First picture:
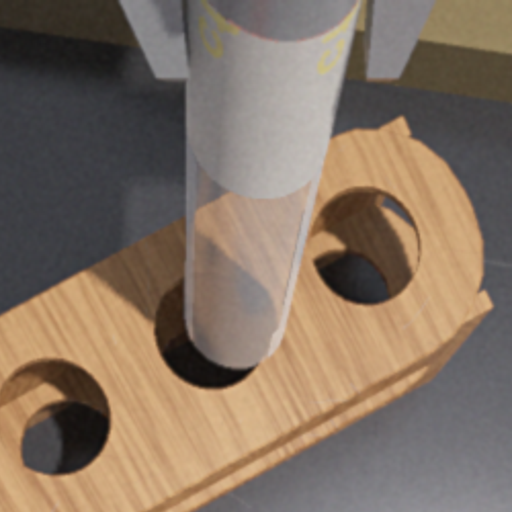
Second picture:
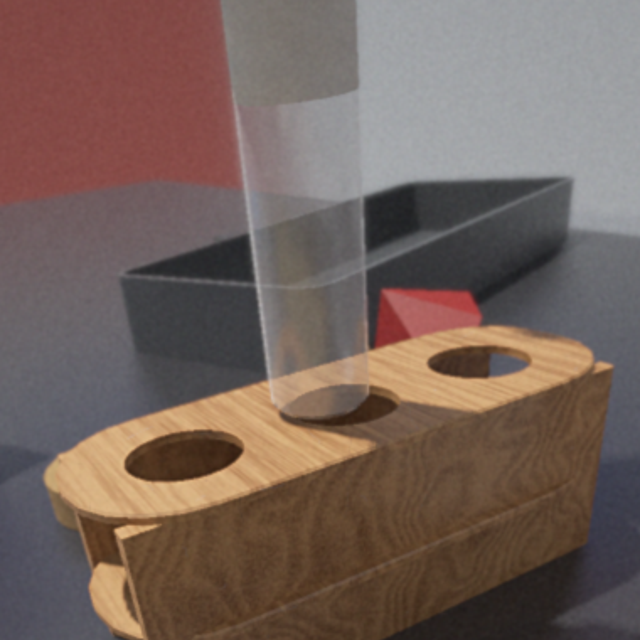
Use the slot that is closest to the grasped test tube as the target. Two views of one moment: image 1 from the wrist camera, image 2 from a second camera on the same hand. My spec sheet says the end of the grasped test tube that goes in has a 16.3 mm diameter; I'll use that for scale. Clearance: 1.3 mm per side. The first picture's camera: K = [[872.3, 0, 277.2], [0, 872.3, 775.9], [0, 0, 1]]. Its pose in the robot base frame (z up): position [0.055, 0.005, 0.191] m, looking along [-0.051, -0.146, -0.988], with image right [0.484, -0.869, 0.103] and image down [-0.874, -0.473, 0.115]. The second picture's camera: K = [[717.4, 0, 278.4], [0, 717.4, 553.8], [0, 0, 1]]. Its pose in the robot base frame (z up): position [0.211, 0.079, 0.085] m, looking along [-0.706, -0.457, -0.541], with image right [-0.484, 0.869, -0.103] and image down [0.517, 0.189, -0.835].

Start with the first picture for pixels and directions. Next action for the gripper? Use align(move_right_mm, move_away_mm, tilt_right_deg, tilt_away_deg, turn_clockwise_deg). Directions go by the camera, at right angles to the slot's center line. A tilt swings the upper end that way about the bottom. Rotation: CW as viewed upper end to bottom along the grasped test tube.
align(-3.8, -1.5, 0, -6, 0)
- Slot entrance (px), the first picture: (210, 331)
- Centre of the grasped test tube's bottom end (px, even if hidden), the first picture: (235, 320)
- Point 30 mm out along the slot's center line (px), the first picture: (217, 242)
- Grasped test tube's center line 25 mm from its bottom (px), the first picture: (246, 226)
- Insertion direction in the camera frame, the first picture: [-0.10, -0.12, 0.99]
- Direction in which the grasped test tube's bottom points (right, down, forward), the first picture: [-0.11, -0.01, 0.99]
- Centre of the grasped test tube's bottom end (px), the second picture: (320, 397)
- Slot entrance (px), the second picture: (344, 403)
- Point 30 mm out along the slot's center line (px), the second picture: (333, 209)
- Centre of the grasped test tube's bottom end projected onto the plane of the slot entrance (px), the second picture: (321, 408)
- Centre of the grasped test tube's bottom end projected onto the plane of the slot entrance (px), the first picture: (234, 325)
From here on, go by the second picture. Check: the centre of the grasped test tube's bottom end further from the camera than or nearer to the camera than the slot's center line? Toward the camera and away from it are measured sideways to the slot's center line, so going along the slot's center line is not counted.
Nearer
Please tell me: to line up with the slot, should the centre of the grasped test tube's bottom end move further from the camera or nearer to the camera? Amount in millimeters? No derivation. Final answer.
1.2 mm further
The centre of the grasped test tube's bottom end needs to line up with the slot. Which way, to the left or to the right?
Right
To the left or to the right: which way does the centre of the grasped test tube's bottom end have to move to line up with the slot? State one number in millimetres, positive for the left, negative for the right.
-3.9
